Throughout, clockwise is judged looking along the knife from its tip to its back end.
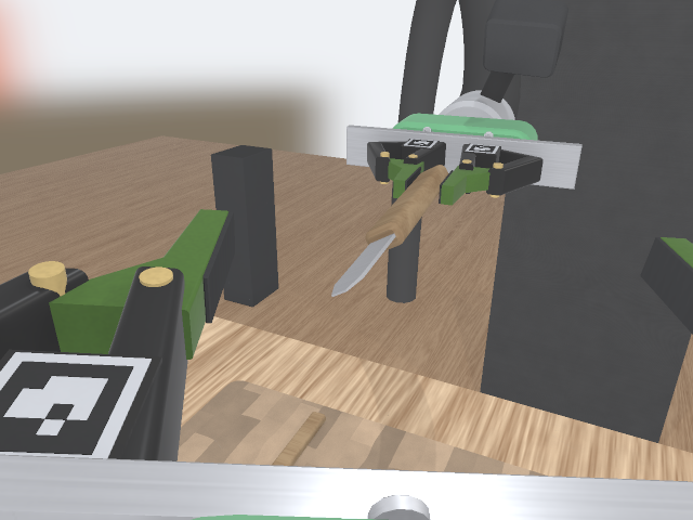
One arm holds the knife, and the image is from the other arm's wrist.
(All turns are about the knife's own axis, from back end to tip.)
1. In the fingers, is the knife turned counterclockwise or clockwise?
counterclockwise
